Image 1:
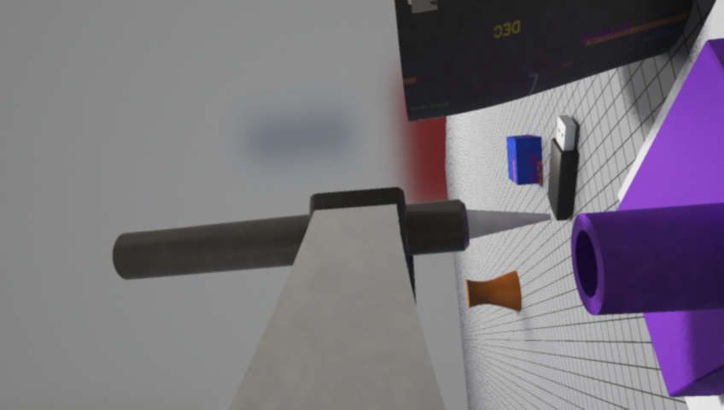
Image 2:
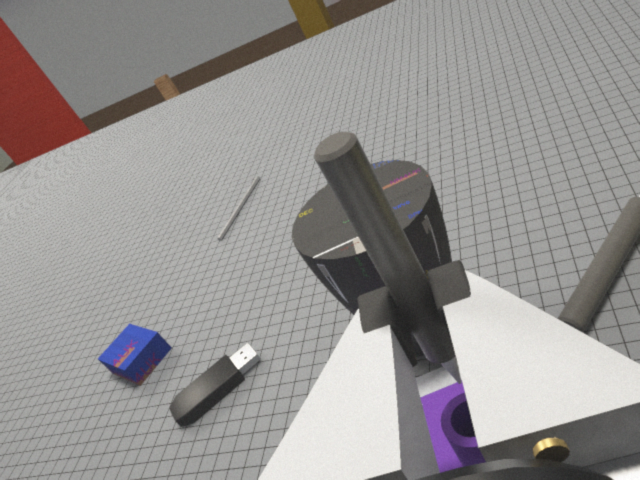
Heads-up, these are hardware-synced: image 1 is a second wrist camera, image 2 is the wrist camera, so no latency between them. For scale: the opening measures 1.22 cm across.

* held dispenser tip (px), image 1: [550, 216]
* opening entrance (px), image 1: [585, 263]
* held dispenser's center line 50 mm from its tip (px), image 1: [295, 240]
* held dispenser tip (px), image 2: [459, 382]
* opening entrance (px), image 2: [471, 418]
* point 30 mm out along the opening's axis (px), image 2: [438, 353]
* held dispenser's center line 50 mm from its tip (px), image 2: [398, 266]
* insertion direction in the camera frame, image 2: [0.43, 0.73, 0.54]
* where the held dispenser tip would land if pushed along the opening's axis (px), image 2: [464, 391]
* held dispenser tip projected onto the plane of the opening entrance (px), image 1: [575, 214]
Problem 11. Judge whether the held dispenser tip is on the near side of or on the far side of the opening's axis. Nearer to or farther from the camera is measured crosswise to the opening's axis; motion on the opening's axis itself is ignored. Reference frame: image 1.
far side
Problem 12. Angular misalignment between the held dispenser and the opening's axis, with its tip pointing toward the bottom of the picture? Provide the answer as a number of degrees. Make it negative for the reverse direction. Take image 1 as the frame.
-1
